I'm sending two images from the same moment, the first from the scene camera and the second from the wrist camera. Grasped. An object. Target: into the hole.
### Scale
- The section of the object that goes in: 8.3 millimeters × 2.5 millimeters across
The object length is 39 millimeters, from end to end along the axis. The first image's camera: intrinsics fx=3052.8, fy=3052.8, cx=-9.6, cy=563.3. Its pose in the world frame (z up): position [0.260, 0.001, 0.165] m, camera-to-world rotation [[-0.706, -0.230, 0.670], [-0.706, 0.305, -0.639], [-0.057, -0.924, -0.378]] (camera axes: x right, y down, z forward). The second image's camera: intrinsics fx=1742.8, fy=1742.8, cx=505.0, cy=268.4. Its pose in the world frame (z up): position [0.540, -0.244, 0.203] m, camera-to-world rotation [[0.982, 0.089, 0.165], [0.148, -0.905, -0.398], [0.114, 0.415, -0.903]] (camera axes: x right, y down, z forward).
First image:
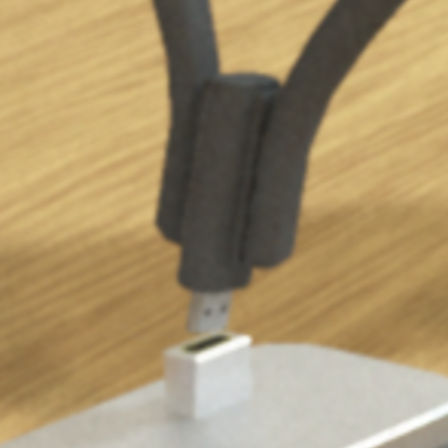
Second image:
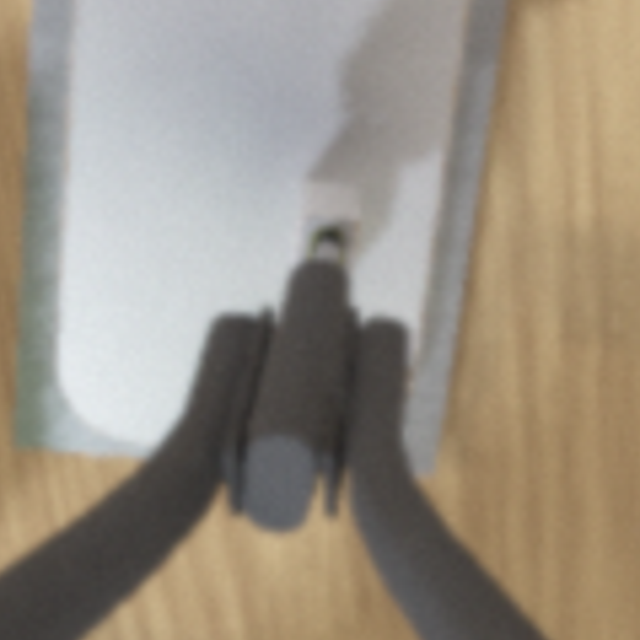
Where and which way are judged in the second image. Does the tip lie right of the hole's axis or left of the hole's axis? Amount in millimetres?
0.0 mm

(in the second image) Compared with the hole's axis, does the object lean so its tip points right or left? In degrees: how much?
Right, 8°

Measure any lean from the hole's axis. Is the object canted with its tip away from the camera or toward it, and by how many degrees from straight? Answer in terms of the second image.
Tip toward the camera, 7°

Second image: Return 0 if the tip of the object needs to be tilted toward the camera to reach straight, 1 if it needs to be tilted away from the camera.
1

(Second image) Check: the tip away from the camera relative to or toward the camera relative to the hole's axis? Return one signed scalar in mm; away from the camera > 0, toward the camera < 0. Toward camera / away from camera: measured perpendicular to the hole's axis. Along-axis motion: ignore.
-0.1
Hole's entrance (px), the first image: (206, 343)
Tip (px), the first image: (206, 329)
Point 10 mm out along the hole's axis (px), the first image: (204, 280)
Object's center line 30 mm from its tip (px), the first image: (237, 135)
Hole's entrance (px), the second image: (324, 264)
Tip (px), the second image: (325, 272)
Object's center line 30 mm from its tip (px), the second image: (290, 431)
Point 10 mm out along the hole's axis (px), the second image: (326, 302)
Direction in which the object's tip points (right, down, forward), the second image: [0.03, -0.52, 0.85]
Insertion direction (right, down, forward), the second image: [-0.11, -0.42, 0.90]
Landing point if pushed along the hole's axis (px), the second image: (324, 263)
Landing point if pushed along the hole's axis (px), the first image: (206, 344)

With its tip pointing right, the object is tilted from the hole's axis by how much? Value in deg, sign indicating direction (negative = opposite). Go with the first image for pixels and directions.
-11

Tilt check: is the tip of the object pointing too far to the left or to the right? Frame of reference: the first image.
left
